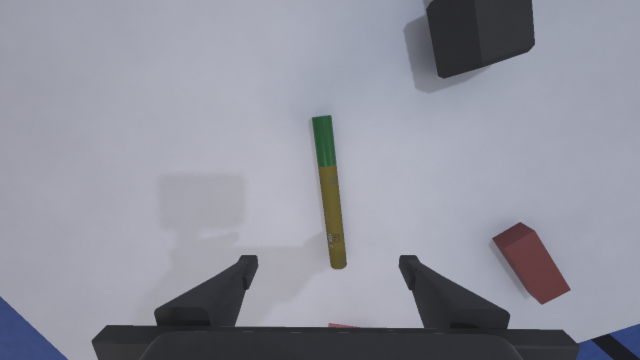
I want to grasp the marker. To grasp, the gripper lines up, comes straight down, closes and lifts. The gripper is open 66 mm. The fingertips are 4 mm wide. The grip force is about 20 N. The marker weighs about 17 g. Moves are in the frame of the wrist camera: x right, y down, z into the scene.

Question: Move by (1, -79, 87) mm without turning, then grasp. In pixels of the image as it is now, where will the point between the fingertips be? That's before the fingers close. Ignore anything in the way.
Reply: (325, 130)

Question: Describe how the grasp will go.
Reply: It's held firmly, and lifts cleanly.
